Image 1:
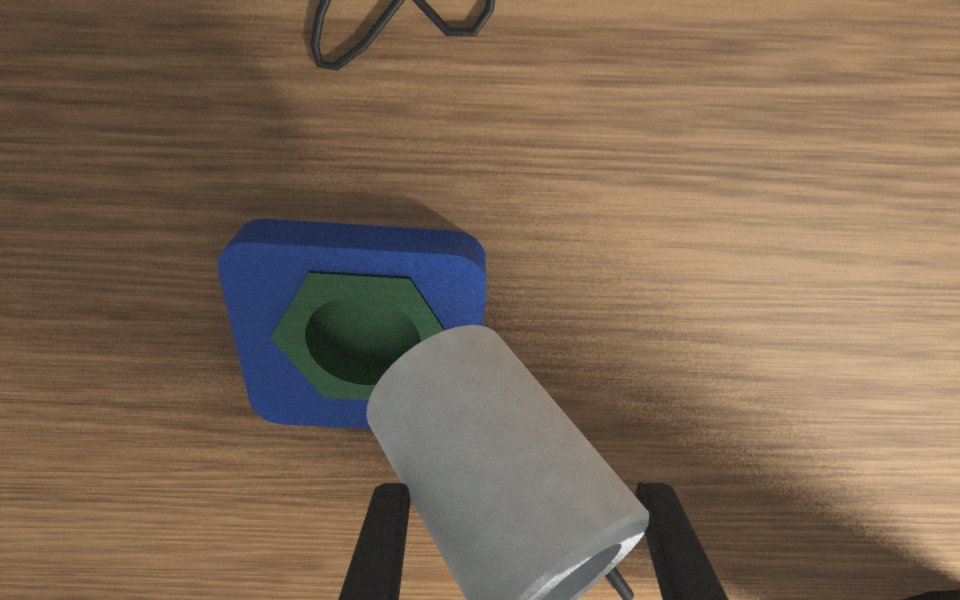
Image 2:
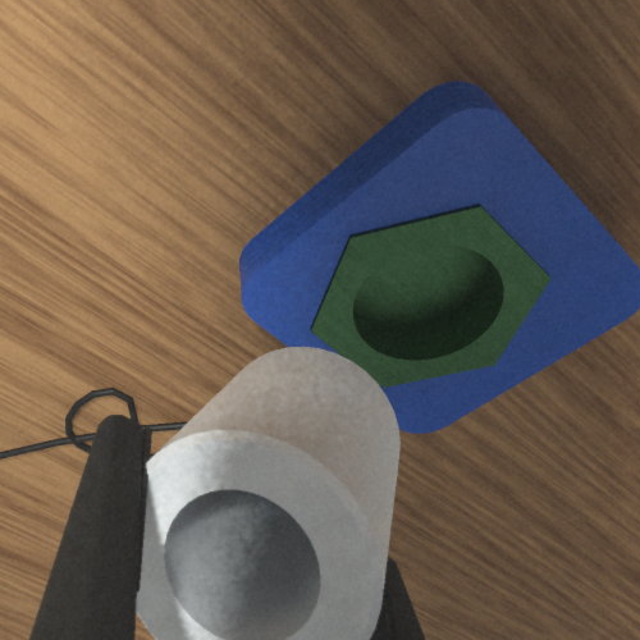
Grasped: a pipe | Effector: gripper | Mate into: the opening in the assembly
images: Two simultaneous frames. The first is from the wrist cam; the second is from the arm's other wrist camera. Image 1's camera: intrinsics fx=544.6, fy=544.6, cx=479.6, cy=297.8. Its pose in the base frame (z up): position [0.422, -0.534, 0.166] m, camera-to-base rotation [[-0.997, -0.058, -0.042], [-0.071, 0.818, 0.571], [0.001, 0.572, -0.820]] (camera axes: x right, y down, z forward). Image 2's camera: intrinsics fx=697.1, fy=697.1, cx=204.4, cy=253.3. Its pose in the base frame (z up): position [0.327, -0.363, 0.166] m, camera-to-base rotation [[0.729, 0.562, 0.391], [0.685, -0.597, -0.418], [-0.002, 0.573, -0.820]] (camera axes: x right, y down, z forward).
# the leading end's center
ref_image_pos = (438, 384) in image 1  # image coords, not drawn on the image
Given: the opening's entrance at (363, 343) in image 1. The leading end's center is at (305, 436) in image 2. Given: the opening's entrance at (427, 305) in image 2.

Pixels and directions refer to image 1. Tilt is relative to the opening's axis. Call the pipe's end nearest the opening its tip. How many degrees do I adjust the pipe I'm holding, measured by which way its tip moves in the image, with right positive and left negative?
33.8°
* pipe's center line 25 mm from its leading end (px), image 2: (282, 482)
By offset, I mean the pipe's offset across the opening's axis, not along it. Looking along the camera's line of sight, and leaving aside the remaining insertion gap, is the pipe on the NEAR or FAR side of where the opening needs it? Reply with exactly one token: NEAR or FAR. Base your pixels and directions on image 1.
NEAR
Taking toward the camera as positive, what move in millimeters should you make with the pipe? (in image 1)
-30 mm
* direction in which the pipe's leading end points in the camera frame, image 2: [0.31, -0.09, 0.95]
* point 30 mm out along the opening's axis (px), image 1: (346, 405)
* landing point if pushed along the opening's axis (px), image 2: (286, 304)
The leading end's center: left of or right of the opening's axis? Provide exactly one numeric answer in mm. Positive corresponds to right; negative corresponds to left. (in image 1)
+24
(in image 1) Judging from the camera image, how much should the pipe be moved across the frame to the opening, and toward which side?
24 mm toward the left
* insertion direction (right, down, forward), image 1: [0.00, -0.57, 0.82]
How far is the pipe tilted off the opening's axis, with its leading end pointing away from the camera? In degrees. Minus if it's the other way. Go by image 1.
-3.1
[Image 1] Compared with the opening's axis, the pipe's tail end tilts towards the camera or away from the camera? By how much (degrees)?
3.1 degrees away
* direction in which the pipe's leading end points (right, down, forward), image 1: [-0.53, -0.61, 0.58]
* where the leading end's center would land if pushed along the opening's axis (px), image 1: (447, 286)
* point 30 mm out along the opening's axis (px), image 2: (460, 385)
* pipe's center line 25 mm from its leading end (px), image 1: (491, 460)
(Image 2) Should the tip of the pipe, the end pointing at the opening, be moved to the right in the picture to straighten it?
No
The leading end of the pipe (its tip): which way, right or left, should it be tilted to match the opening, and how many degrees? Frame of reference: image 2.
Left, 8.0°
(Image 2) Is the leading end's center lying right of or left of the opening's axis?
left
